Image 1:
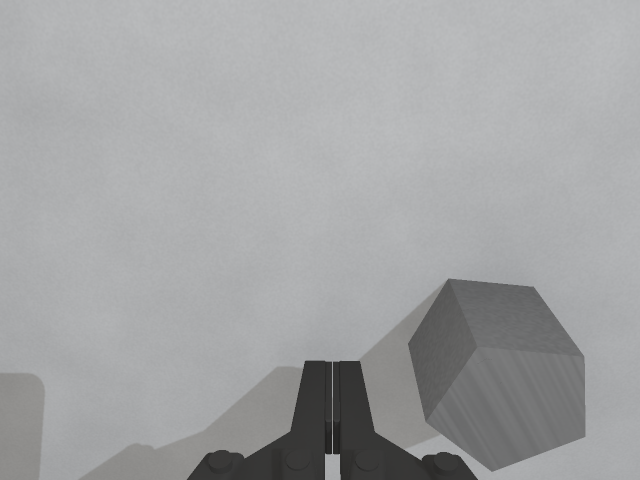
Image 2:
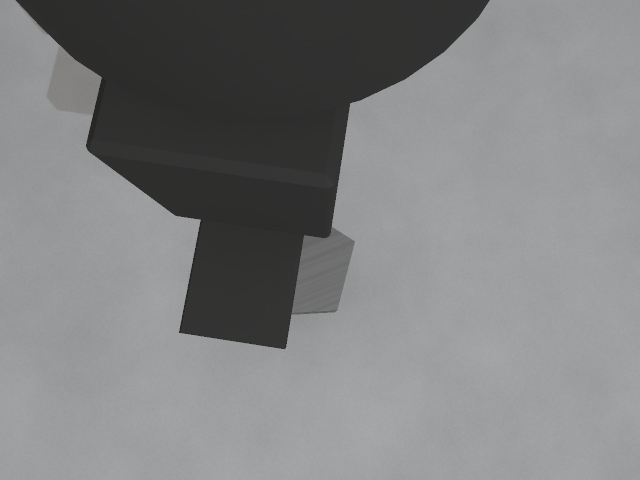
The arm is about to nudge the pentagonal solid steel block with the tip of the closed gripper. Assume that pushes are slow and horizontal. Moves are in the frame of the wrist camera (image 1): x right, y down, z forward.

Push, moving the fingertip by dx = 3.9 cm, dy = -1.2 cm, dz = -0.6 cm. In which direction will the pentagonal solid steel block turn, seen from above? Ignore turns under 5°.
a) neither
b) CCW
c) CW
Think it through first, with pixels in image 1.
The push goes from [332, 376] to [488, 334].
In image 1, it goes mostly right.
The center of mass is at [493, 366]. Projected to the push's height, it's at [488, 355].
The push's line passes above the center of mass.
Pushing right, above the center of mass, turns it clockwise.
Answer: c

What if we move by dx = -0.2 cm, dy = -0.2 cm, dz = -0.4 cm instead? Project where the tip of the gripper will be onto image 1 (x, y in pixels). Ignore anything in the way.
[326, 372]

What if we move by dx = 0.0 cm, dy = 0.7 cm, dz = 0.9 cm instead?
[331, 393]
